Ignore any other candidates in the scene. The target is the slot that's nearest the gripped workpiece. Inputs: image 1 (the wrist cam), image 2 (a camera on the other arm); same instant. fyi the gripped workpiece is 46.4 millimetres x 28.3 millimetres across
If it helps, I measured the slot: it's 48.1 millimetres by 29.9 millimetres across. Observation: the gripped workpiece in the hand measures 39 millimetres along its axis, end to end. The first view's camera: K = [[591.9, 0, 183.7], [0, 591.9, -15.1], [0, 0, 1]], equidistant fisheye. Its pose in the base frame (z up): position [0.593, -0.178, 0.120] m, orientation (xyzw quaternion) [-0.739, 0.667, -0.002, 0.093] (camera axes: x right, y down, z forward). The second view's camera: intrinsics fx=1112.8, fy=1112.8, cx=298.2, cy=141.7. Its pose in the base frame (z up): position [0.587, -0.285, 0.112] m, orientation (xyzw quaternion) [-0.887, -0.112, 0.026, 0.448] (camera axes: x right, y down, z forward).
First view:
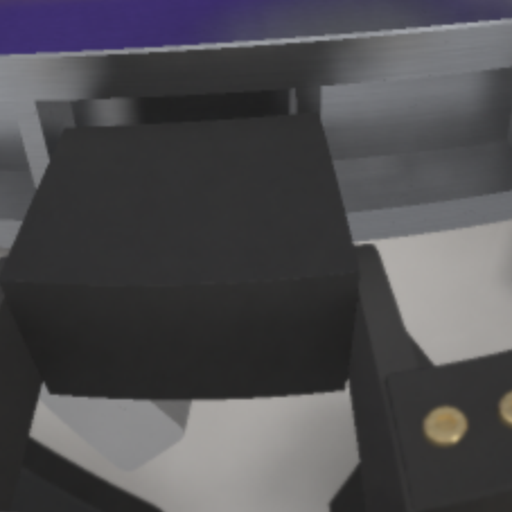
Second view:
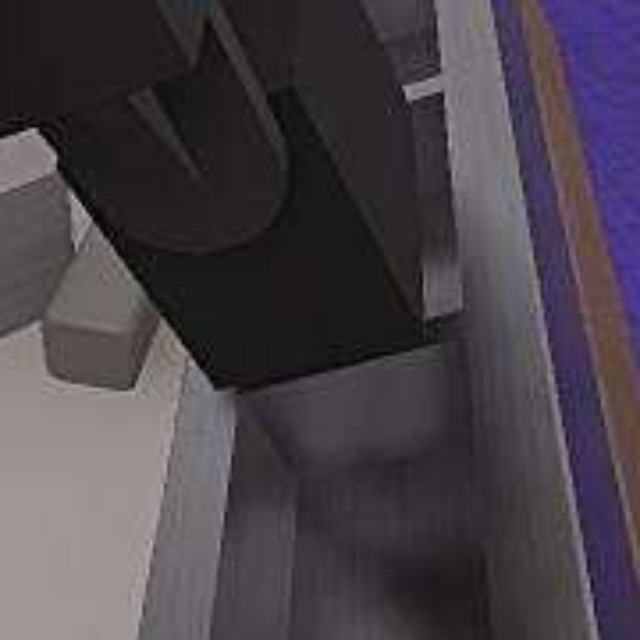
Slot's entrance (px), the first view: (170, 164)
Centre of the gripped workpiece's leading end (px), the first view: (196, 183)
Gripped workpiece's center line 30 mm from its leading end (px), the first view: (187, 301)
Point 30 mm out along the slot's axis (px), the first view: (149, 277)
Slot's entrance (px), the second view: (352, 215)
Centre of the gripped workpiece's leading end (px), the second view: (323, 237)
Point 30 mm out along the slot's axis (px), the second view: (266, 49)
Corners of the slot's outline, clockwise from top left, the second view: (270, 145), (443, 90), (463, 309), (242, 366)
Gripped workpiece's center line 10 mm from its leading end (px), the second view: (294, 186)
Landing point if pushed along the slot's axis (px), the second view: (327, 245)
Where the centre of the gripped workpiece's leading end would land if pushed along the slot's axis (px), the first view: (197, 179)
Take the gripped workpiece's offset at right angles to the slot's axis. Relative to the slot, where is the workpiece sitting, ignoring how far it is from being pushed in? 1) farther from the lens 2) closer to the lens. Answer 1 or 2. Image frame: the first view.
1
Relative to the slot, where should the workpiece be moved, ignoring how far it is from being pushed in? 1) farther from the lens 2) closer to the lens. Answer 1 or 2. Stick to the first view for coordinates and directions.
2
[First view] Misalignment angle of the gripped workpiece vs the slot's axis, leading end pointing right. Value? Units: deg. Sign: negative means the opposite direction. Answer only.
-1.2
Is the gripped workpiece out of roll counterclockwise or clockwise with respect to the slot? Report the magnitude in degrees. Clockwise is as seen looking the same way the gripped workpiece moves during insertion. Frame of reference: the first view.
Counterclockwise, 0.1°
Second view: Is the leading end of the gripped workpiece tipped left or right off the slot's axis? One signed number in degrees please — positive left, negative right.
-0.6
